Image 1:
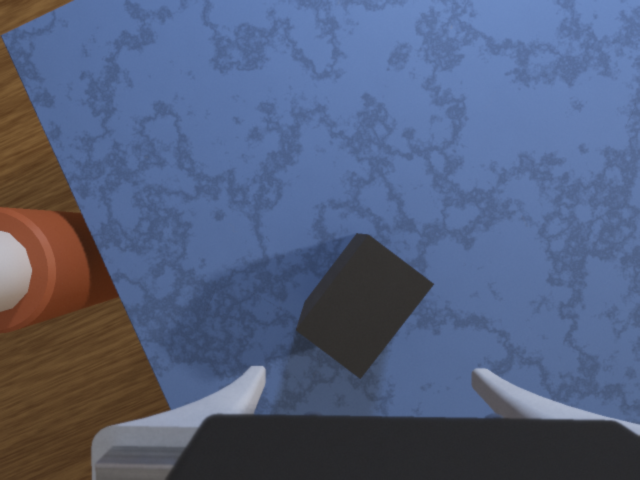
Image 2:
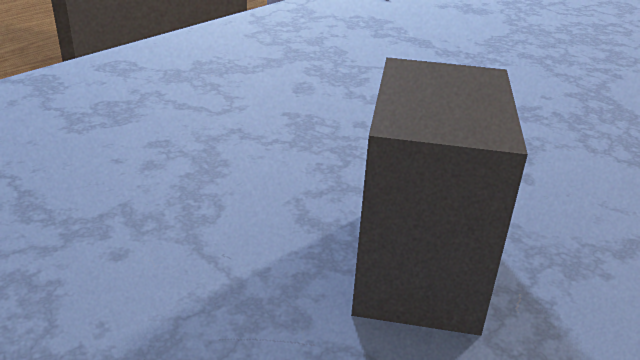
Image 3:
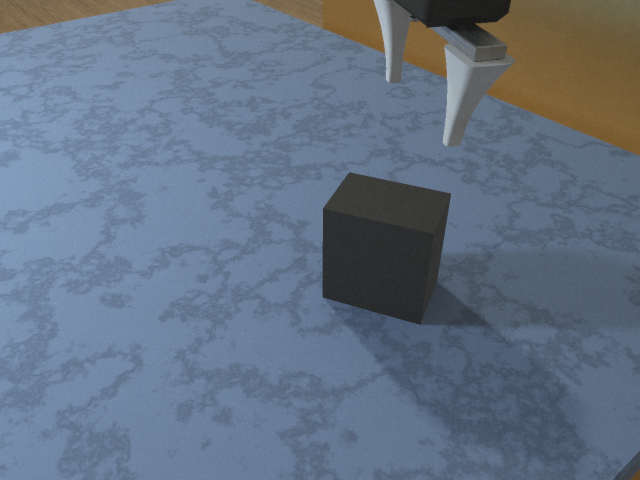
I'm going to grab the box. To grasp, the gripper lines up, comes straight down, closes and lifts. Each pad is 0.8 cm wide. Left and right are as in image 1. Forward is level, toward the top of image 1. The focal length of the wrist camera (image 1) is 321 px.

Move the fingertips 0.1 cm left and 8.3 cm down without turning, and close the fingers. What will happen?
It's held firmly, and lifts cleanly.

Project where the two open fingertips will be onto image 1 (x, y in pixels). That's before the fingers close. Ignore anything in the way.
(290, 314) and (409, 315)
